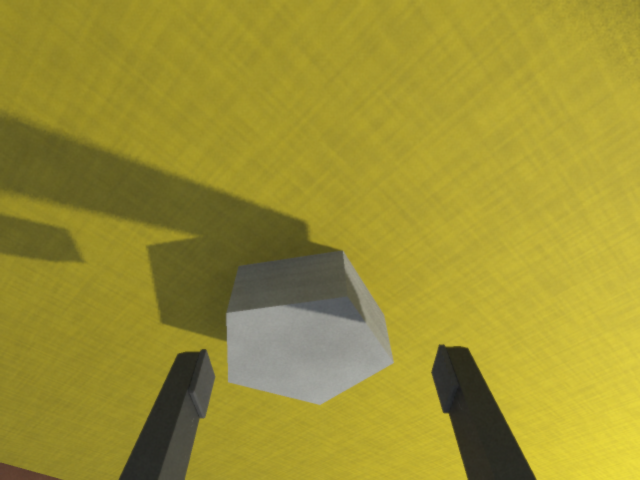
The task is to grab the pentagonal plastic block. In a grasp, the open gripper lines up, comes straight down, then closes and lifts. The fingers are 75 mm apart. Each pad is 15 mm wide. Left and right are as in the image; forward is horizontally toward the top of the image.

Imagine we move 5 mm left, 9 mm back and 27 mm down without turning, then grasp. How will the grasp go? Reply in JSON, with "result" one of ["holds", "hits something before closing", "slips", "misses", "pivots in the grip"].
{"result": "holds"}

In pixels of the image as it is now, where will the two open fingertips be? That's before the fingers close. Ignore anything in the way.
(219, 318) and (401, 314)

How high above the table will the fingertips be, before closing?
14 mm
